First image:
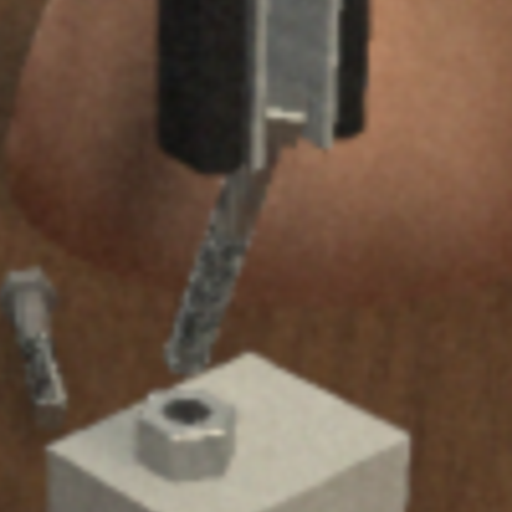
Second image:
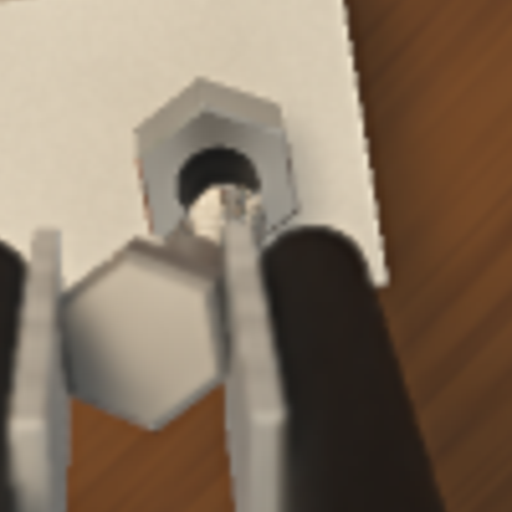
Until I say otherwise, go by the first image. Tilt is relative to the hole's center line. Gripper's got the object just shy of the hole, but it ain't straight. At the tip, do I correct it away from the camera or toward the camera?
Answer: Toward
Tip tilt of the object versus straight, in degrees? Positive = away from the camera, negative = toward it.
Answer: +4°
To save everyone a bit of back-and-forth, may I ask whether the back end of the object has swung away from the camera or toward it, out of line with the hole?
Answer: Toward
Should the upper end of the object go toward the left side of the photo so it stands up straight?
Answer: Yes
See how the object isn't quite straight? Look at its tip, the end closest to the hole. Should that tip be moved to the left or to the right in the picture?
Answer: Right
